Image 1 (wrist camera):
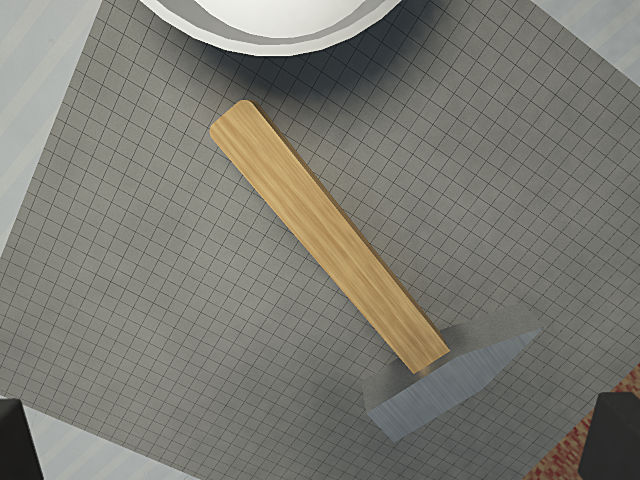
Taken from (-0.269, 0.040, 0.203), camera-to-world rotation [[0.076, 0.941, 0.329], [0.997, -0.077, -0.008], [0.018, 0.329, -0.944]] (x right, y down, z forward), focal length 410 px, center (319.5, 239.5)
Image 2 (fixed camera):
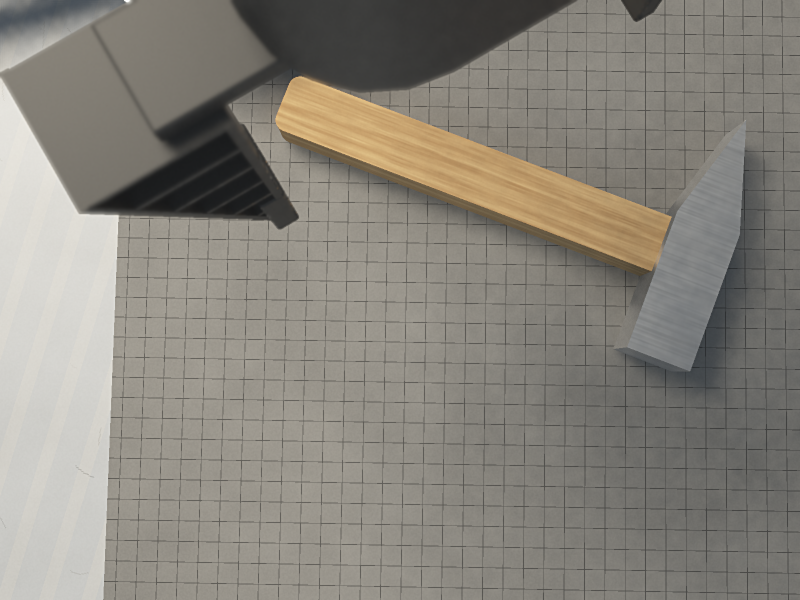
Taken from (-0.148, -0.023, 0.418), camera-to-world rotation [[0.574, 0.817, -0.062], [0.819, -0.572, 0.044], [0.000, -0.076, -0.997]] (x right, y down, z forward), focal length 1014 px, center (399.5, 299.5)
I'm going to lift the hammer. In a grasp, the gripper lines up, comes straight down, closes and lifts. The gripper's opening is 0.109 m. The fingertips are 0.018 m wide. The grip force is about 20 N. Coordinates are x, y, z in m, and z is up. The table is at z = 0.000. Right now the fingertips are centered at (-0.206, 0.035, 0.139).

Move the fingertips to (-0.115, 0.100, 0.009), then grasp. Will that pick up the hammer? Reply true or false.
true
